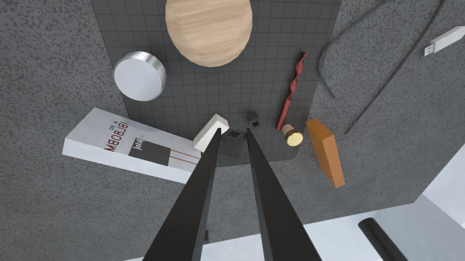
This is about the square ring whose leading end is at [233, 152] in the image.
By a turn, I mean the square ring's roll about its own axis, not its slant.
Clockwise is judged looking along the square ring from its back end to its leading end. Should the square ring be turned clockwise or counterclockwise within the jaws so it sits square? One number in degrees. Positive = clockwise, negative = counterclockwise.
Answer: -29
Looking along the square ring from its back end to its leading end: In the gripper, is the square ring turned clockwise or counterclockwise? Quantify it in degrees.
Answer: 29 deg clockwise
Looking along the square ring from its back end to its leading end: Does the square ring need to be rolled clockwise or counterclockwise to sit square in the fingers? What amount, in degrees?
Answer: 29 deg counterclockwise
